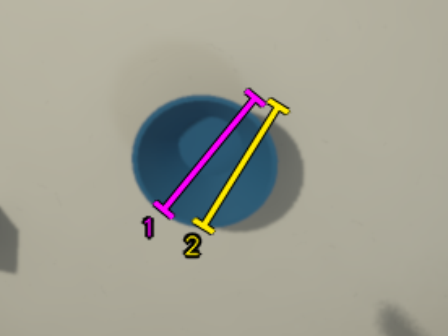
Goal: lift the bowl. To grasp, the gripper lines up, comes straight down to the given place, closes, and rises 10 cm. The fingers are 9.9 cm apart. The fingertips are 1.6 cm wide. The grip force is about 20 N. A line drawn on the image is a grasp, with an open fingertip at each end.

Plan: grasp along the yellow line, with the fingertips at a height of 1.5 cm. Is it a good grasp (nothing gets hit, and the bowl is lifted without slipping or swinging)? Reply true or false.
true
